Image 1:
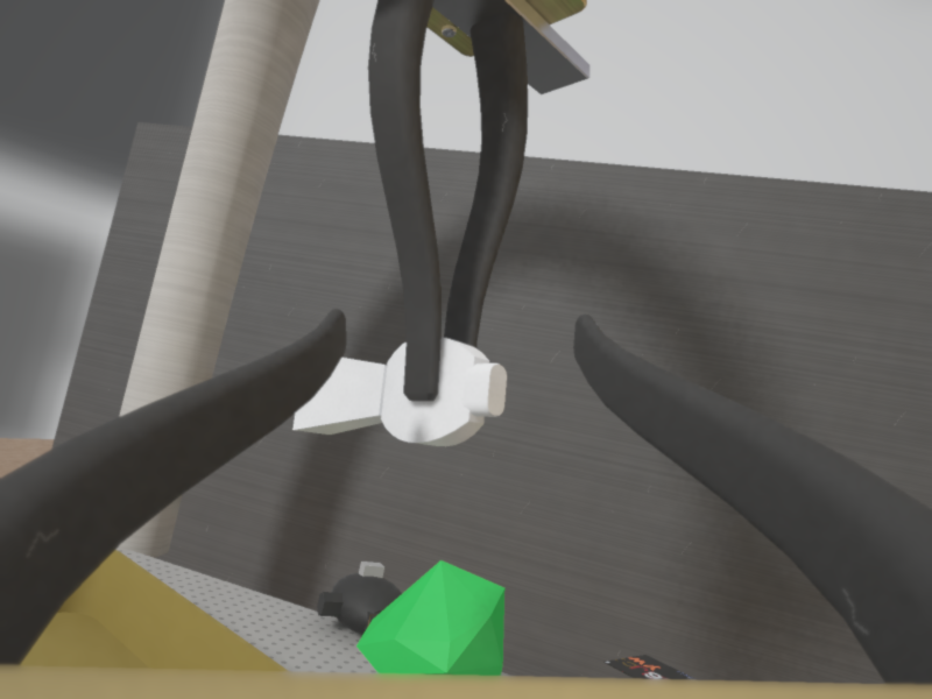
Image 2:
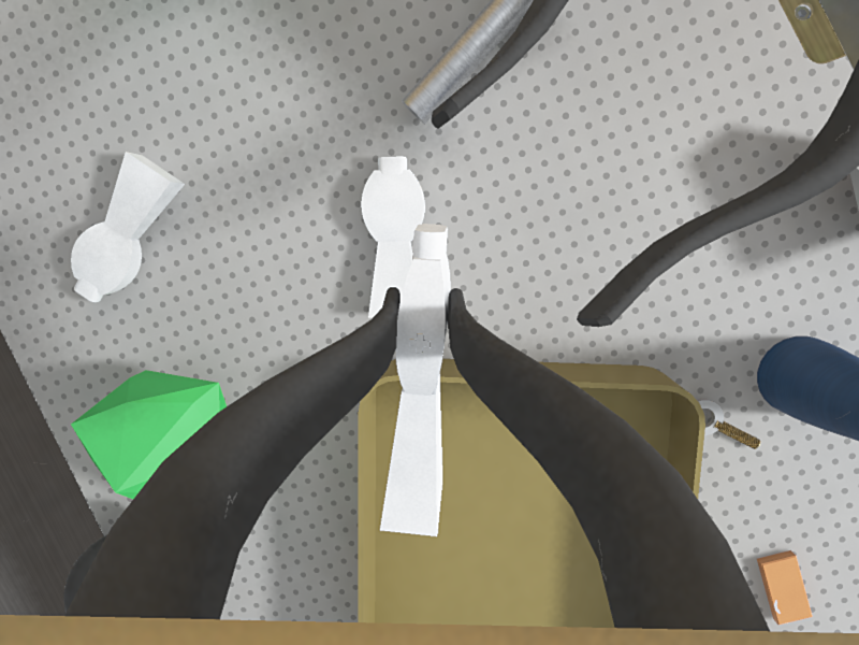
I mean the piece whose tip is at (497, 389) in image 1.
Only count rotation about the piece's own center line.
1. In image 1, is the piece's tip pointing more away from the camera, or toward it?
toward

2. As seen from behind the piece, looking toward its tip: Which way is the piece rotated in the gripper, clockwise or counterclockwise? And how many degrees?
counterclockwise, 4 deg

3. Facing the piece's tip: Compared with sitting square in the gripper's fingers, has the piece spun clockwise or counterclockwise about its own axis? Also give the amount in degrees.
clockwise, 4 deg

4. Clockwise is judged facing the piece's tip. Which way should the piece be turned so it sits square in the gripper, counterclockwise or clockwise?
counterclockwise
